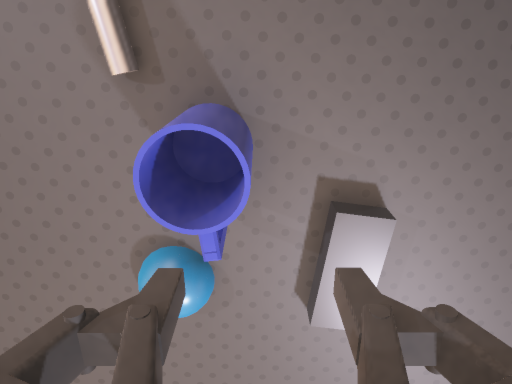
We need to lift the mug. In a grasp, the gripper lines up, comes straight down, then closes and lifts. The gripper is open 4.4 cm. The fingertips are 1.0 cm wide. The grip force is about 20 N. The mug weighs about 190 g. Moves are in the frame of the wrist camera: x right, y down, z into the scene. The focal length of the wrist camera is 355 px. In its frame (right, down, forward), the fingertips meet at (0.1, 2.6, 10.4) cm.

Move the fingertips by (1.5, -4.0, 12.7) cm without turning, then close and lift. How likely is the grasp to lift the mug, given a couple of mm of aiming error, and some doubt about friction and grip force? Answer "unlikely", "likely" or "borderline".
borderline

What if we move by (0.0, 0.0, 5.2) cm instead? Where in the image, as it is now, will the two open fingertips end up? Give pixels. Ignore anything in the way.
(208, 251) and (308, 251)

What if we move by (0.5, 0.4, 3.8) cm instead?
(217, 267) and (326, 267)
